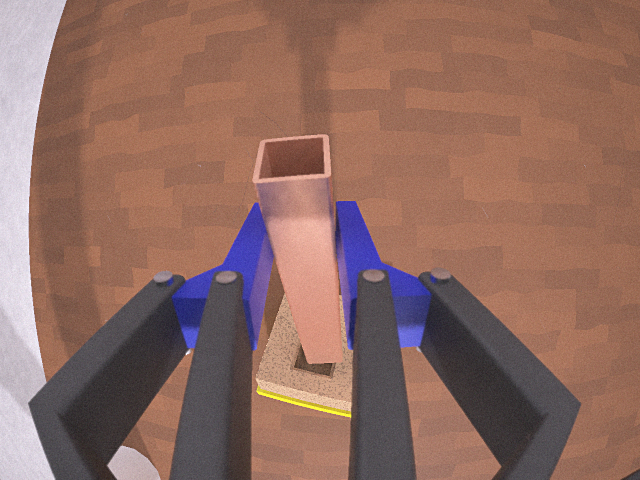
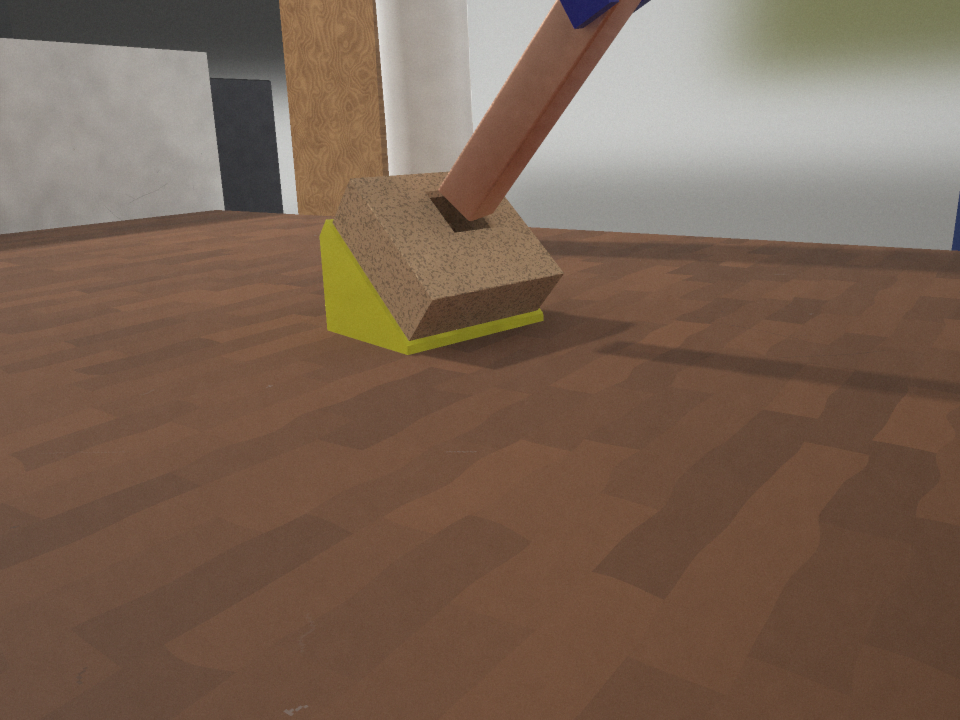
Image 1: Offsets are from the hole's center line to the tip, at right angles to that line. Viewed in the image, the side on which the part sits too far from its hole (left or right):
Right
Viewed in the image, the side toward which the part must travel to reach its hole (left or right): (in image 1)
Left
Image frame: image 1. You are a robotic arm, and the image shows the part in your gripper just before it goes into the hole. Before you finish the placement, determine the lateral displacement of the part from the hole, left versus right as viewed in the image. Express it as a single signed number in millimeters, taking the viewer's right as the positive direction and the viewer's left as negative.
+4.4 mm
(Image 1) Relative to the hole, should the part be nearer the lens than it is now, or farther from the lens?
Nearer
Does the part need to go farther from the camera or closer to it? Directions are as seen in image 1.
Closer to the camera, by 2.4 mm.
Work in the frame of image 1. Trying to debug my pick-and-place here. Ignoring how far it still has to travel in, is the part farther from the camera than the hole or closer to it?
Farther
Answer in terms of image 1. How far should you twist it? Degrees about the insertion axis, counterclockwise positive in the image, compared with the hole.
-15
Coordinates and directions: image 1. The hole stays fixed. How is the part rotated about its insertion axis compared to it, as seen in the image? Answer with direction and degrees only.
counterclockwise 15 degrees
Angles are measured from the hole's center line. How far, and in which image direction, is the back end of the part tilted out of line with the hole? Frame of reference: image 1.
7° to the left
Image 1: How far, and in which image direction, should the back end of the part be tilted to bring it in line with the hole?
7° to the right
